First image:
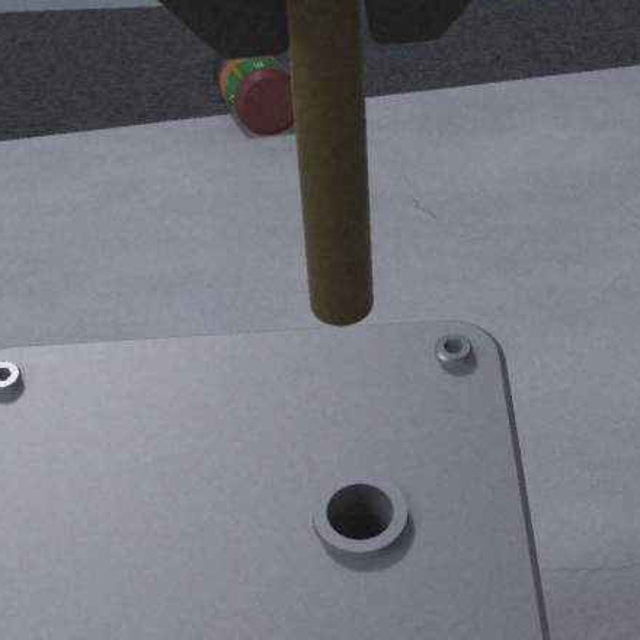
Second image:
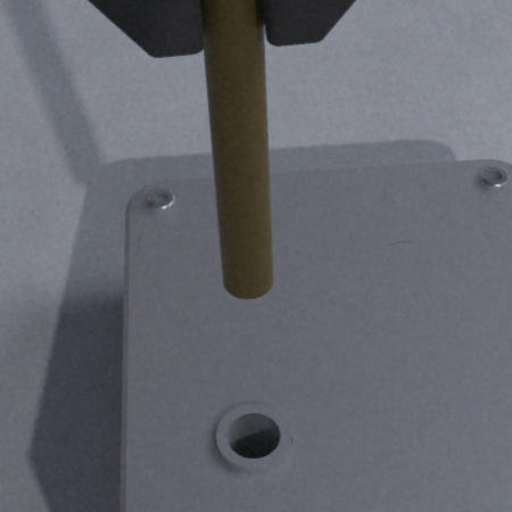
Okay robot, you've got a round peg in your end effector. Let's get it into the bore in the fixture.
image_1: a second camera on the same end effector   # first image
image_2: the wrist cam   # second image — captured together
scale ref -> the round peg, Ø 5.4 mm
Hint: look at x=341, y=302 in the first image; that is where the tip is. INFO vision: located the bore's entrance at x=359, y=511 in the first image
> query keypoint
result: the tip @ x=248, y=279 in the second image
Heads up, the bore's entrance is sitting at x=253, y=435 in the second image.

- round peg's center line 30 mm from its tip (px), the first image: x=324, y=23
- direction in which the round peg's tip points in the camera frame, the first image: [0.08, 0.70, 0.71]
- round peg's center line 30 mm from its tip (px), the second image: x=234, y=61
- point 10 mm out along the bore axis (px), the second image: x=250, y=387
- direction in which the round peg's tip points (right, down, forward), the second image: [0.08, 0.70, 0.71]
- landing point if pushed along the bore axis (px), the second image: x=257, y=439
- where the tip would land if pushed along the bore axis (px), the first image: x=354, y=507
